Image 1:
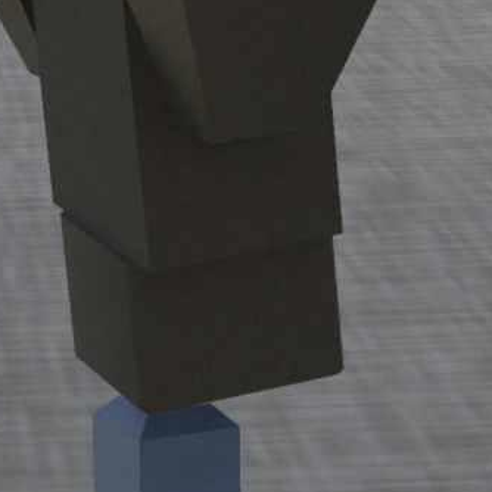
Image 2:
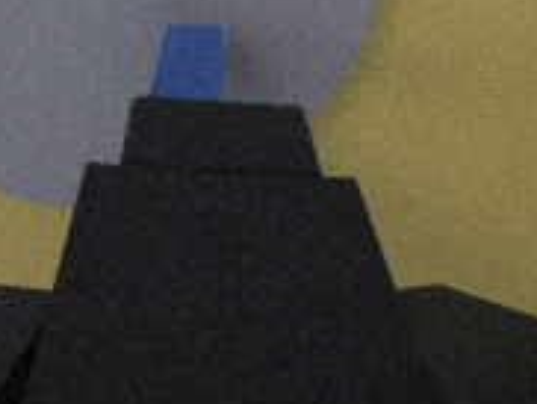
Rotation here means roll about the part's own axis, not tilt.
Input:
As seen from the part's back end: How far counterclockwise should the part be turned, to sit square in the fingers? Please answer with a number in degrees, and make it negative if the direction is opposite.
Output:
5

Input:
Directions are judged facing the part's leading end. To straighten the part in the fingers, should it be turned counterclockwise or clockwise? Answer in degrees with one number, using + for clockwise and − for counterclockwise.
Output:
5

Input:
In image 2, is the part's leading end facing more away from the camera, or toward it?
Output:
away
